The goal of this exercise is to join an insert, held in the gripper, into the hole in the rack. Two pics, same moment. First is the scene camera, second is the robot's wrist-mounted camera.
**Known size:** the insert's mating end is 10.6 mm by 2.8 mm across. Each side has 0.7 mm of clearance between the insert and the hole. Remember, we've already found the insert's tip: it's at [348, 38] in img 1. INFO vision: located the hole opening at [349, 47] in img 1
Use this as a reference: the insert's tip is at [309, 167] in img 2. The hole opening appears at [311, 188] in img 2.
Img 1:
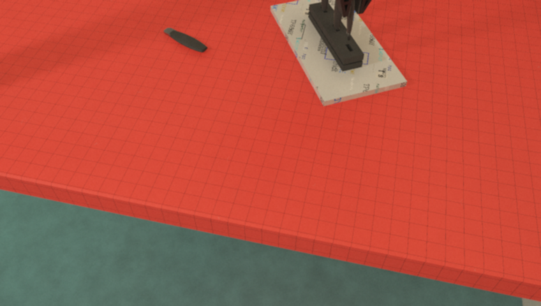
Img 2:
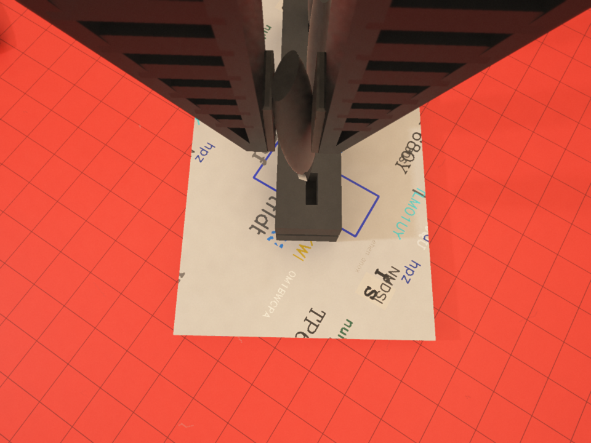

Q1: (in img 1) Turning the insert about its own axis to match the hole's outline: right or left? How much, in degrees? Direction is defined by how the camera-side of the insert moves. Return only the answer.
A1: right, 18°
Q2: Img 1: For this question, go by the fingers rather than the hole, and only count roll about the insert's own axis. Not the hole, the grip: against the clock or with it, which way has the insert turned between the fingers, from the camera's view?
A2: with
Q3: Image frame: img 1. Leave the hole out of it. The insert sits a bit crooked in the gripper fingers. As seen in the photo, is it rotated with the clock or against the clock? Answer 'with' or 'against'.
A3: with
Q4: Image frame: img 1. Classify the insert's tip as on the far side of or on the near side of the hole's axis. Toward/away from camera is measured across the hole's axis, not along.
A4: far side
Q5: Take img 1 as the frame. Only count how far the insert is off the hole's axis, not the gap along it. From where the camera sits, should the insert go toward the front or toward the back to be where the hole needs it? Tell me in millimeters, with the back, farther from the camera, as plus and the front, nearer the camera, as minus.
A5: -2 mm
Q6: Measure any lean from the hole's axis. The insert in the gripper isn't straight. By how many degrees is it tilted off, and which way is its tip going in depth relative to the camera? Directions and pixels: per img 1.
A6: 10°, tip away from the camera
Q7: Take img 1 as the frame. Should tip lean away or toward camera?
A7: toward
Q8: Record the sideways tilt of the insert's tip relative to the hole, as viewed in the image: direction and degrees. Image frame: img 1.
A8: Right, 2°
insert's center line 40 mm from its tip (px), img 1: [350, 10]
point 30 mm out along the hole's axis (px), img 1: [353, 24]
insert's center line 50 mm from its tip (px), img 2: [292, 102]
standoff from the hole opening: 11 mm
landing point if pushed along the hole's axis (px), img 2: [307, 180]
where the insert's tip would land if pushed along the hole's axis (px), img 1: [347, 46]
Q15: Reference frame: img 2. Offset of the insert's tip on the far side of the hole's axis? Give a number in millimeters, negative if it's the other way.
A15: 3
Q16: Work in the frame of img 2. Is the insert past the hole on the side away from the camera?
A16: Yes
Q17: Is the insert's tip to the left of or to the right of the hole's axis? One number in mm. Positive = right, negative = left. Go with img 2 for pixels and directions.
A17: -2
